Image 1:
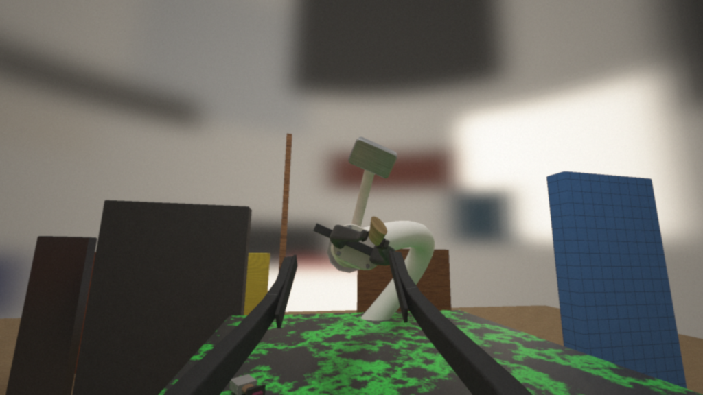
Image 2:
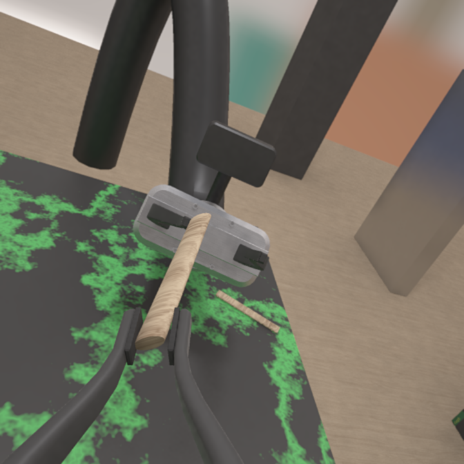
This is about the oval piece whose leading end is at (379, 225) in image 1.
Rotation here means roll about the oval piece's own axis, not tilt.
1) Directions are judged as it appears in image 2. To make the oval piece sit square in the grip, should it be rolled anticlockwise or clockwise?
Clockwise
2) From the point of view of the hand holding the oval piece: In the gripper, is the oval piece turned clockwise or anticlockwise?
Anticlockwise
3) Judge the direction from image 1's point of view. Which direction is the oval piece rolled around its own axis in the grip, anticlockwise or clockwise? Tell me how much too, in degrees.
26.9 degrees clockwise
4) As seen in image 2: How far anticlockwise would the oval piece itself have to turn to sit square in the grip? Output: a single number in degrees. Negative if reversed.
-26.9
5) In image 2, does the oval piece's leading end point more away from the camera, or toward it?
Away
